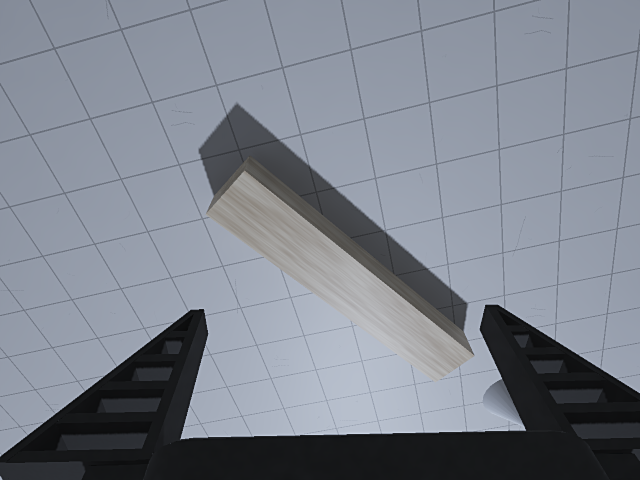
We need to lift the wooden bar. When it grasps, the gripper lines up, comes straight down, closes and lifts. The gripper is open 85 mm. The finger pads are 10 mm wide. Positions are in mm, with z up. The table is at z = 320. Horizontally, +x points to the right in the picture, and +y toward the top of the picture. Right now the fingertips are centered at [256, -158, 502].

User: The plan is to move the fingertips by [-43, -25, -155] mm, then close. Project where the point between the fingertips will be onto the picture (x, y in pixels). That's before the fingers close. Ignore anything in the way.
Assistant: [259, 191]

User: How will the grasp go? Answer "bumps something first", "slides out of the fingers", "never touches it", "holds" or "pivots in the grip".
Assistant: slides out of the fingers
